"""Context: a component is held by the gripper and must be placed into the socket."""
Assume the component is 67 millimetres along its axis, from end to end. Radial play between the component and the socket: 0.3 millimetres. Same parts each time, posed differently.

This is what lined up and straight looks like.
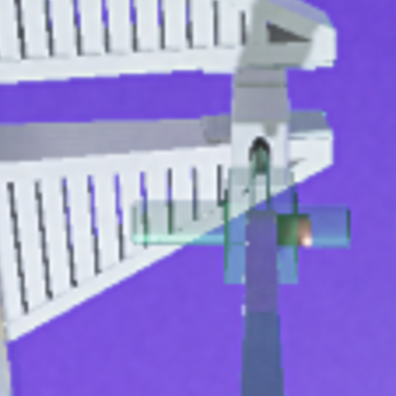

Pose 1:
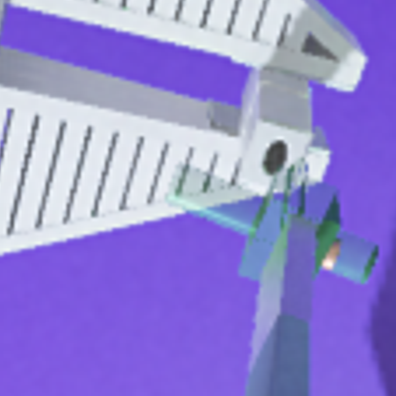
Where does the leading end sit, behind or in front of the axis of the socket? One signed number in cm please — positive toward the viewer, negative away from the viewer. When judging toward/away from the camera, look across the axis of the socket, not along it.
0.0

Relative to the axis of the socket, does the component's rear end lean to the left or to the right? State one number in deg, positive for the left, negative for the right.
3.8

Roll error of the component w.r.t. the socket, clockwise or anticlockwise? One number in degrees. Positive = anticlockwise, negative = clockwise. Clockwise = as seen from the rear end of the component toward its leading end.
-4.6

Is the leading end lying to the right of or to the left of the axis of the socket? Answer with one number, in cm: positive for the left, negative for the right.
-0.2

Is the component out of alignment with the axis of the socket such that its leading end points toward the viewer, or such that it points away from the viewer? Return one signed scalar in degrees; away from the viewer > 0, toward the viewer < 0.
1.4

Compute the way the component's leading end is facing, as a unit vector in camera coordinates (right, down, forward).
[0.05, -0.50, 0.86]

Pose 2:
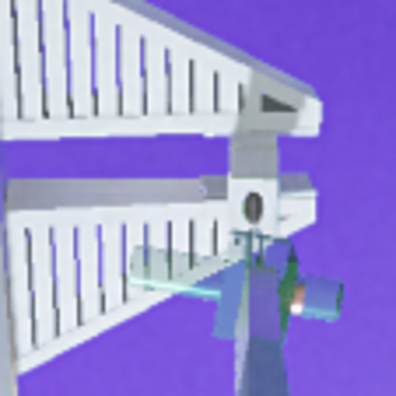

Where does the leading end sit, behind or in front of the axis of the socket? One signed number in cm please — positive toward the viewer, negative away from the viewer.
0.3

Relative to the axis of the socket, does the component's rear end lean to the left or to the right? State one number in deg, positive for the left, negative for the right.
-0.5

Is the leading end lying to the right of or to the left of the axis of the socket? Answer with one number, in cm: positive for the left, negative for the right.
0.0

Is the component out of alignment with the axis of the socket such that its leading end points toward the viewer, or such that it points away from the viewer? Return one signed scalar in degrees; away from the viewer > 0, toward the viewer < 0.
5.6

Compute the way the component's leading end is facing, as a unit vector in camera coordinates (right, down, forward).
[-0.03, -0.36, 0.93]

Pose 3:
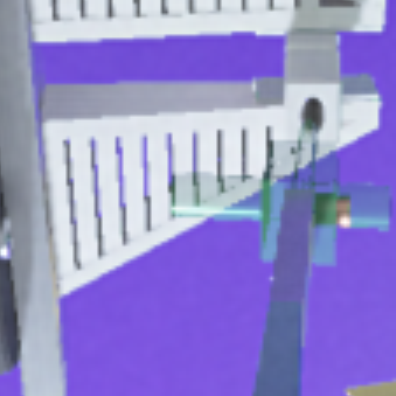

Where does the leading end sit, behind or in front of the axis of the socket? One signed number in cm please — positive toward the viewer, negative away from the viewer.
0.1

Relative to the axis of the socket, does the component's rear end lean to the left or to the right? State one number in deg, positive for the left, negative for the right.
4.0

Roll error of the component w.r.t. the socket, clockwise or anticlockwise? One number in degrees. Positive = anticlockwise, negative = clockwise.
-0.2

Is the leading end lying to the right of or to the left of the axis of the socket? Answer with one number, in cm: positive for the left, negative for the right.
0.1

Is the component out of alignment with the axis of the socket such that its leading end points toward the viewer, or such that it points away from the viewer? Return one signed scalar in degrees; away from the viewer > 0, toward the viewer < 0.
-2.8

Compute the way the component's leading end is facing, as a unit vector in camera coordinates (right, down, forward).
[0.07, -0.57, 0.82]

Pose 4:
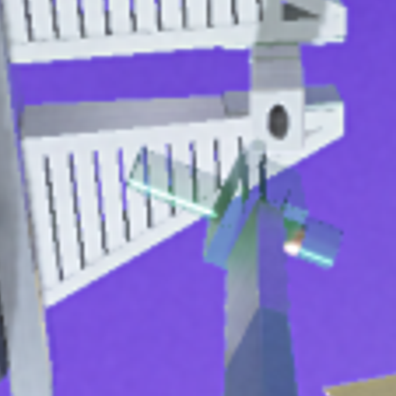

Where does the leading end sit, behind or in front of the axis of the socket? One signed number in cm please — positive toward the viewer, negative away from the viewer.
0.2

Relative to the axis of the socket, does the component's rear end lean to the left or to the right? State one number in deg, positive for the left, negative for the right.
-0.5

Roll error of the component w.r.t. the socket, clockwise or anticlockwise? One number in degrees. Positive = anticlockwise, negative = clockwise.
-25.8

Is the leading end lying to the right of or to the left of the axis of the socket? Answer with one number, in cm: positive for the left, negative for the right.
0.3

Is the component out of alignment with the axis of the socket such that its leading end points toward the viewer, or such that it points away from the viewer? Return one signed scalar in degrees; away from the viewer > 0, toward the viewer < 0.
-2.3

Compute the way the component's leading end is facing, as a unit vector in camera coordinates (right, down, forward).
[-0.02, -0.54, 0.84]
